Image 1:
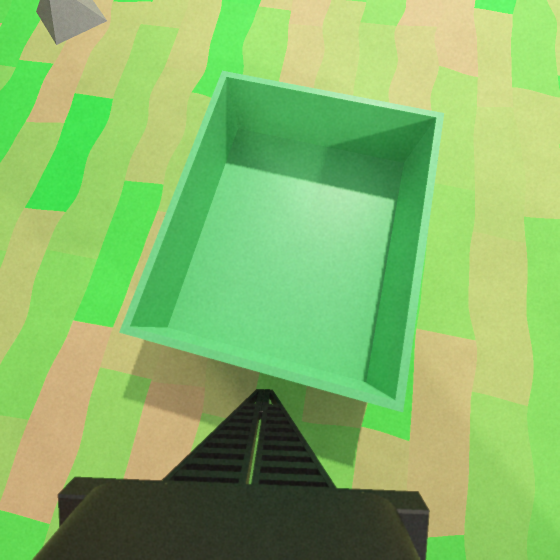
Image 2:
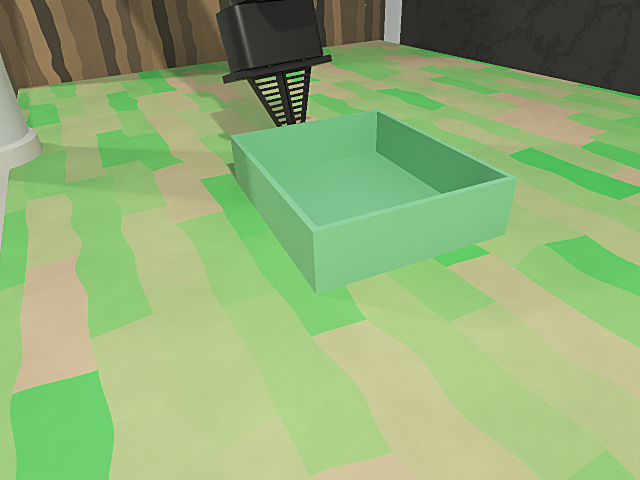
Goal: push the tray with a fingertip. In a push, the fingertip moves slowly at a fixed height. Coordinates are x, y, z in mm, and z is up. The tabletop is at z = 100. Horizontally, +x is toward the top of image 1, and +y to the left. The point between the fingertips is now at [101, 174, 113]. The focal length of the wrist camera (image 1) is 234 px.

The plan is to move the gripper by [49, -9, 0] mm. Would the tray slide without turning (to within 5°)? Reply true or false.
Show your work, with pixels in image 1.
The push goes from [264, 392] to [280, 305].
In image 1, it goes mostly up.
The center of mass is at [294, 233].
The push's line passes through the center of mass.
Pushing up, through the center of mass, slides it with almost no turn.
Answer: true
